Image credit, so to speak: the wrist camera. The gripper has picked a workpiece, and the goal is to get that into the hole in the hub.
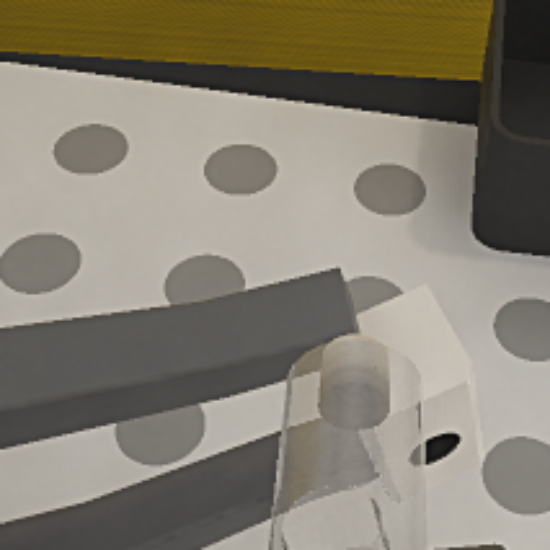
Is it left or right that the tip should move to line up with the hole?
right
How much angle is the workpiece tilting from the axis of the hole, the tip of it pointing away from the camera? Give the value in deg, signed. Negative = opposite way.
17
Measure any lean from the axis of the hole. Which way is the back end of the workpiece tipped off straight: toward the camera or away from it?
The back end is tipped toward the camera.
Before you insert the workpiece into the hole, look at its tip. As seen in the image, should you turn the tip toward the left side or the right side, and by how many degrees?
The left side, 20 degrees
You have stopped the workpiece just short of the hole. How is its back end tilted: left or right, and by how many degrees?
Left, 20°
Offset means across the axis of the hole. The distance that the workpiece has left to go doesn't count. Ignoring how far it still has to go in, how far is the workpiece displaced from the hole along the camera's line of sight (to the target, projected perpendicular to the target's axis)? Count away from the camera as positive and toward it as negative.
-44.2 mm
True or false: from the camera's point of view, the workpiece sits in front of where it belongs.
True
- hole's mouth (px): (435, 449)
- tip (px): (356, 357)
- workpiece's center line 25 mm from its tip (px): (349, 525)
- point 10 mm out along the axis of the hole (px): (460, 498)
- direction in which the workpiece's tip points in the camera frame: [-0.02, -0.73, 0.68]
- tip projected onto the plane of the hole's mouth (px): (343, 332)
